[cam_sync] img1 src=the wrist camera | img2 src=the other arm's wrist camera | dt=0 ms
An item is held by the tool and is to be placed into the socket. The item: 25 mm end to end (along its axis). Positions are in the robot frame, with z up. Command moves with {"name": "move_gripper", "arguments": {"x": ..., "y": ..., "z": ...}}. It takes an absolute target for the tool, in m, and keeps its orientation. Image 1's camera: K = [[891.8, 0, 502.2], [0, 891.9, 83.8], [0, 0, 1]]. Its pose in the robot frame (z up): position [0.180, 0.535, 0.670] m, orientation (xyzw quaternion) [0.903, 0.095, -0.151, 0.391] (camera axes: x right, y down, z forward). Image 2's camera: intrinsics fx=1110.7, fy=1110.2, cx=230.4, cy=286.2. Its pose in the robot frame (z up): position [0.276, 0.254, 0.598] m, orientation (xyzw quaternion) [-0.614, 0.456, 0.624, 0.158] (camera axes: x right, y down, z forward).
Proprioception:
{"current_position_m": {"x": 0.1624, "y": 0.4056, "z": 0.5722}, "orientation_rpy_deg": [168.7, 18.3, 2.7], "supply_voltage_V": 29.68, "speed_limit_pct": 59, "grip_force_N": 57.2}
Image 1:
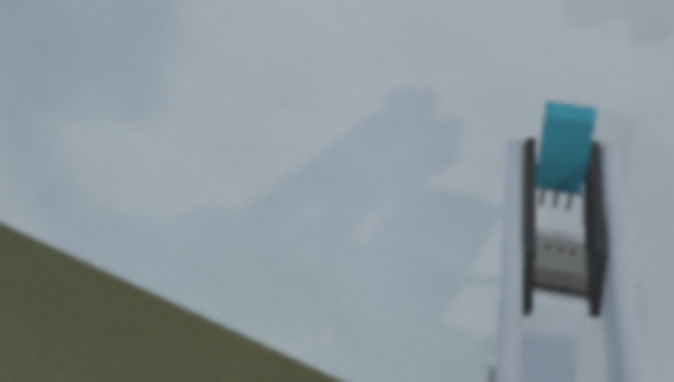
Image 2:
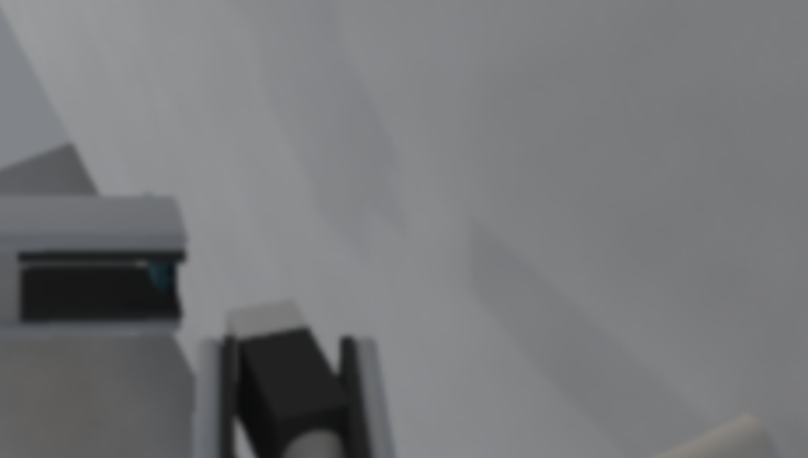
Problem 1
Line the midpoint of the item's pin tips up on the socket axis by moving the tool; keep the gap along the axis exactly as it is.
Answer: {"name": "move_gripper", "arguments": {"x": 0.1641, "y": 0.4049, "z": 0.5643}}

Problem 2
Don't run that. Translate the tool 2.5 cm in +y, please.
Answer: {"name": "move_gripper", "arguments": {"x": 0.1624, "y": 0.4306, "z": 0.5722}}
